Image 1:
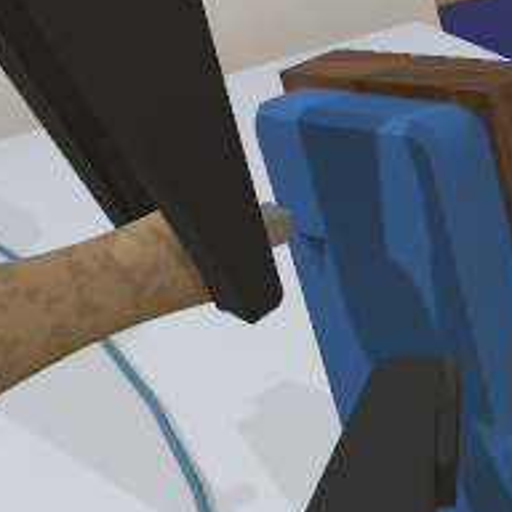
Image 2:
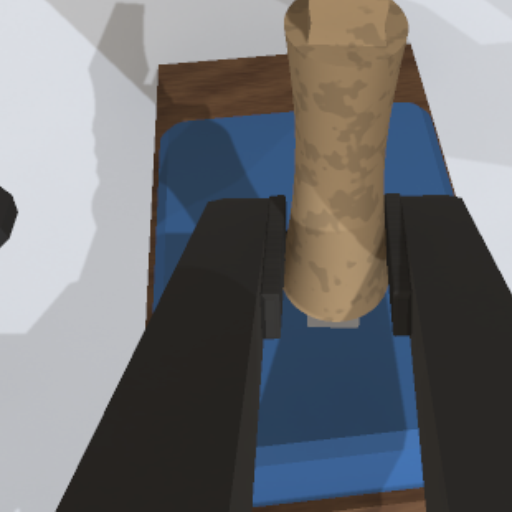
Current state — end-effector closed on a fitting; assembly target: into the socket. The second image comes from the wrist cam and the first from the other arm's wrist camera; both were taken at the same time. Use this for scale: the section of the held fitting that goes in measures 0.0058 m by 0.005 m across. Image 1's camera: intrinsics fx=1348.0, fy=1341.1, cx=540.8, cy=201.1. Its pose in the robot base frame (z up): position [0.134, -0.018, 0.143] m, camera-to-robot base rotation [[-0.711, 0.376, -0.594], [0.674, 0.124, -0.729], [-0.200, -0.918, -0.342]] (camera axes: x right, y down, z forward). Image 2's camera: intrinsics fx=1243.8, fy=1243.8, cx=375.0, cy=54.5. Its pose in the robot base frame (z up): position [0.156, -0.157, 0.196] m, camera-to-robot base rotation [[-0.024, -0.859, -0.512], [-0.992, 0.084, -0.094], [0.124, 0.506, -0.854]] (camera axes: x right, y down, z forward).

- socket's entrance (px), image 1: (315, 248)
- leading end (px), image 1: (282, 218)
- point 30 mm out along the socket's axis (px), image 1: (121, 343)
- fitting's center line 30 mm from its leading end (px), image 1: (51, 305)
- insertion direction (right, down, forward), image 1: [0.71, -0.38, 0.59]
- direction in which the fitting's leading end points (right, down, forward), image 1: [0.77, -0.32, 0.56]
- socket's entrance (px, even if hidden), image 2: (419, 308)
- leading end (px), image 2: (332, 317)
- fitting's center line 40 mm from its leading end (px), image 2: (346, 17)
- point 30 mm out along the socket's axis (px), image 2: (418, 109)
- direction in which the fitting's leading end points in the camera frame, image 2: [-0.05, 0.84, 0.54]
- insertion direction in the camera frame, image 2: [0.02, 0.86, 0.51]
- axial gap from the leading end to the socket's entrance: 9.6 mm
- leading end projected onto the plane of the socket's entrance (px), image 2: (336, 378)
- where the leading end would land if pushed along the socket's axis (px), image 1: (343, 190)
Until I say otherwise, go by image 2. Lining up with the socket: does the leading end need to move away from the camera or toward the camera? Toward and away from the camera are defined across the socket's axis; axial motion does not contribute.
away
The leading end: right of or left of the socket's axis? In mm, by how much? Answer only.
left, 10.4 mm
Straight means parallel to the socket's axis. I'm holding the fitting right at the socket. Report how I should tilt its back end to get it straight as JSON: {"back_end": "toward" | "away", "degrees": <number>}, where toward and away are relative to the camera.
{"back_end": "away", "degrees": 2}
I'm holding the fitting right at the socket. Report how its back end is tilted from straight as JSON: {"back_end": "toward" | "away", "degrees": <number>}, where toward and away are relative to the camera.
{"back_end": "toward", "degrees": 2}
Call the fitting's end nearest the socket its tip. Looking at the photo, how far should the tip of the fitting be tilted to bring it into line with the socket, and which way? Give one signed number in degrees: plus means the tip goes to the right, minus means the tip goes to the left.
4°
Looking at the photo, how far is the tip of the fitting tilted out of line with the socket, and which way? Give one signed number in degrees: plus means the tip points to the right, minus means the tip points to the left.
-4°
